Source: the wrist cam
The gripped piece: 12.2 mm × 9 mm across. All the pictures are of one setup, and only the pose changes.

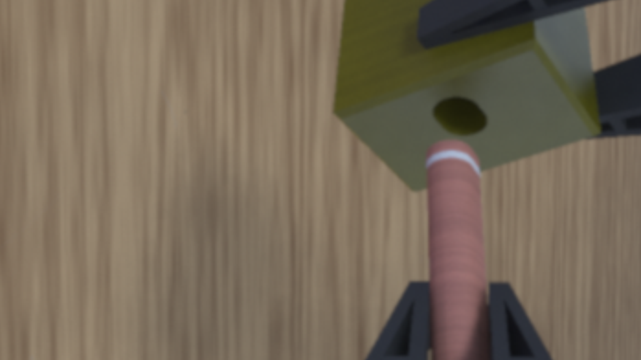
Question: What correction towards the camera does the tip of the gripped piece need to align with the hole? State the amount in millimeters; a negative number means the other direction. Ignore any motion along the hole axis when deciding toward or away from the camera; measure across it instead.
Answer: -0.6
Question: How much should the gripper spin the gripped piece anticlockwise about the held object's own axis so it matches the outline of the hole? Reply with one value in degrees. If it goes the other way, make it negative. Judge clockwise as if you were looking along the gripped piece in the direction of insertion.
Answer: 6
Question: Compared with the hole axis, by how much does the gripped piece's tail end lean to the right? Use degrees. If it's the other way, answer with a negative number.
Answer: 2
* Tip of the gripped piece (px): (452, 158)
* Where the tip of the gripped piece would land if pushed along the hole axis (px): (452, 115)
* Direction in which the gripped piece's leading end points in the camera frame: [-0.02, -0.80, 0.61]

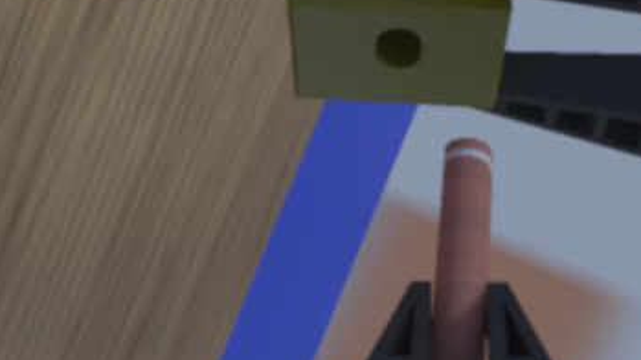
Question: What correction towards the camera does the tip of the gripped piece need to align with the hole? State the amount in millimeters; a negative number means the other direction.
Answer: 0.2
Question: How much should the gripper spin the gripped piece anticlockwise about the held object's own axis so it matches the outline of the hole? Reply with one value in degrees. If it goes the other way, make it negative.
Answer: -14
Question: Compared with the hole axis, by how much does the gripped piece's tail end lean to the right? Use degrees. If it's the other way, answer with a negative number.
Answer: -3
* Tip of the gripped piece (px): (469, 155)
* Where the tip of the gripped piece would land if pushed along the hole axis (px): (469, 51)
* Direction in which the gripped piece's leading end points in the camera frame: [0.07, -0.82, 0.57]

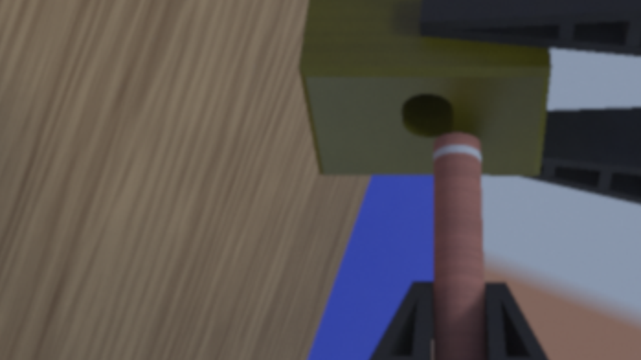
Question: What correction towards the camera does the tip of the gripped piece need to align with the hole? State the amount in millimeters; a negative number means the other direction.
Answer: 6.3
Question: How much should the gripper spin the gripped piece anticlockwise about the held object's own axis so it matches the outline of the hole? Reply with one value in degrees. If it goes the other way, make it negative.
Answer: 0
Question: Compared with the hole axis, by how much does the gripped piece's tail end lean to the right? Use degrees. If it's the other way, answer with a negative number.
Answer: 1
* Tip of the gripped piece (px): (456, 149)
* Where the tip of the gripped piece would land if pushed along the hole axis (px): (456, 137)
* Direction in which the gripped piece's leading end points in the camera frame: [0.00, -0.86, 0.51]

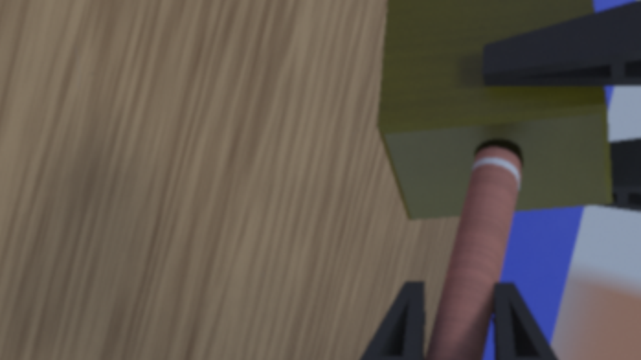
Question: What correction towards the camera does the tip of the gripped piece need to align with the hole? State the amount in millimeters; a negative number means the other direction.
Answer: -4.6
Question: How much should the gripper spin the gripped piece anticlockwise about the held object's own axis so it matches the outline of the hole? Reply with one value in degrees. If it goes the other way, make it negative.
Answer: 4
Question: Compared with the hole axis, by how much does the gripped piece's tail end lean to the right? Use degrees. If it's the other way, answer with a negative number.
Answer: -11
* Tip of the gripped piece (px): (498, 168)
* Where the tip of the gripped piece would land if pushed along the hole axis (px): (497, 144)
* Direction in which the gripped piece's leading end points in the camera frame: [0.22, -0.72, 0.66]

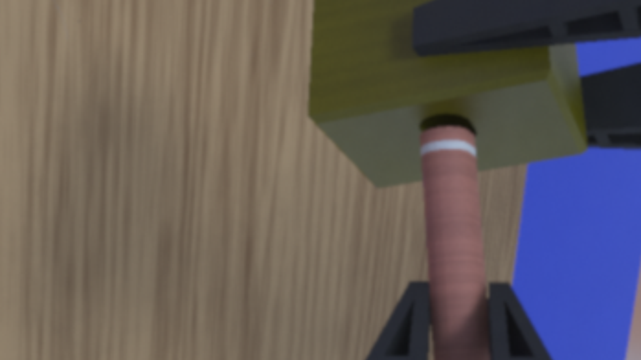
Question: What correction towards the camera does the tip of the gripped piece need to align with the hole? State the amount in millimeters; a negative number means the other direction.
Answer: 0.0
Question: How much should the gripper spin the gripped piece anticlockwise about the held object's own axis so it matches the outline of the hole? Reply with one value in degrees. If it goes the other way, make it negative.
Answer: -2
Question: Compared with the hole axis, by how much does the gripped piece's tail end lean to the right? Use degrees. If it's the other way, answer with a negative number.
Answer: 2
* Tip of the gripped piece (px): (447, 136)
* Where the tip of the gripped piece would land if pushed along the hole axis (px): (447, 130)
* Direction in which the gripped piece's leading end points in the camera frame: [-0.06, -0.95, 0.30]

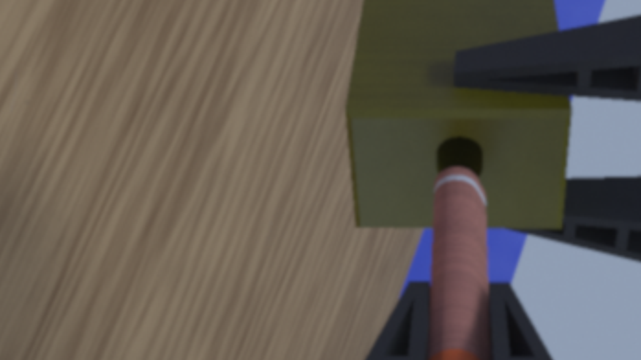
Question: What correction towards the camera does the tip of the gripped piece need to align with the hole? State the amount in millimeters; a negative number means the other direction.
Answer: 2.3
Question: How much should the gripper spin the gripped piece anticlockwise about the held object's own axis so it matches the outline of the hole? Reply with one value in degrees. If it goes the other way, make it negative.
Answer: -25
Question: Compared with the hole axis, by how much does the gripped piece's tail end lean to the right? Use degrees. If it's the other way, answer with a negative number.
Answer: 0
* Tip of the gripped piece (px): (460, 190)
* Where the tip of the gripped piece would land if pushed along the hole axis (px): (460, 169)
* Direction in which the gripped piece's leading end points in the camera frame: [0.03, -0.56, 0.83]

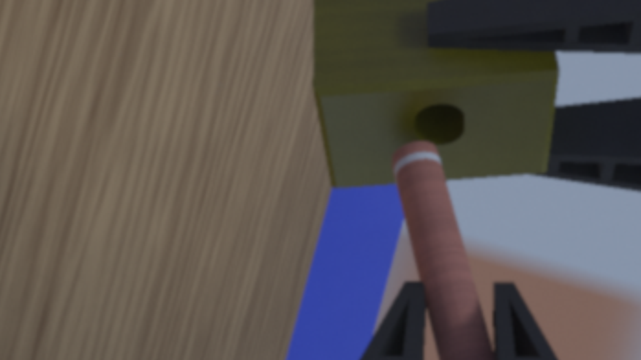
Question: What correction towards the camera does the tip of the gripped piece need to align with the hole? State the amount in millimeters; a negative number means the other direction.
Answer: 5.0
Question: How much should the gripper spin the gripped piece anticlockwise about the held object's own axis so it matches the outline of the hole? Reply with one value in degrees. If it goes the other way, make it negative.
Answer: 0
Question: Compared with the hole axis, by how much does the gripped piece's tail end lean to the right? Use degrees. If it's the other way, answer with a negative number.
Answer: 8
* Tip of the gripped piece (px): (414, 160)
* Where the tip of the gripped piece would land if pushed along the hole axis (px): (413, 143)
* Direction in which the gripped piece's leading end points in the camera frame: [-0.22, -0.78, 0.58]
